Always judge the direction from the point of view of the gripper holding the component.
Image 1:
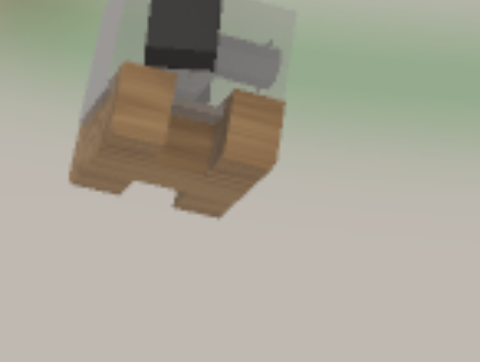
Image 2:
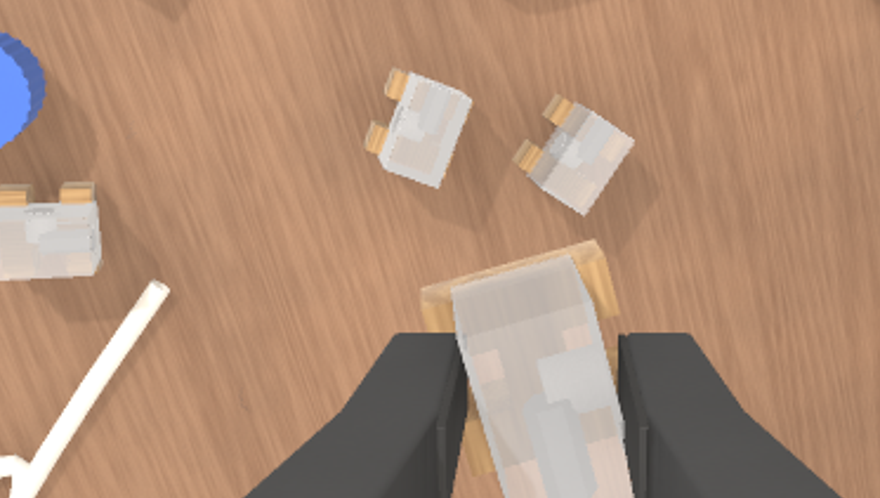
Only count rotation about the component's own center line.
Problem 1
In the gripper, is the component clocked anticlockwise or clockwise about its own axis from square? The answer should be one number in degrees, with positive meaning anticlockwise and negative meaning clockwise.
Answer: 14.5
